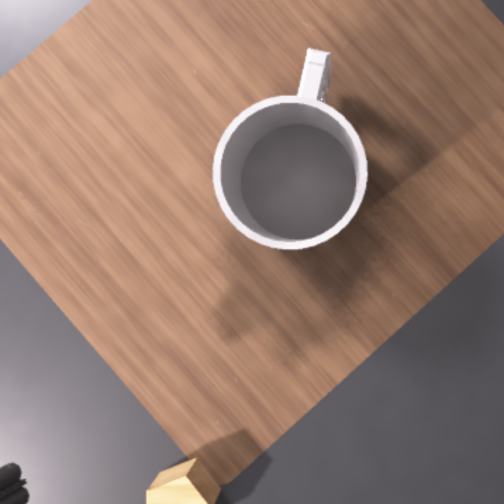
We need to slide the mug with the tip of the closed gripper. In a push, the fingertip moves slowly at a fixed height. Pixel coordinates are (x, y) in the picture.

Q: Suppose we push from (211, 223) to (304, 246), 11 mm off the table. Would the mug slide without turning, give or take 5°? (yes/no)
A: no
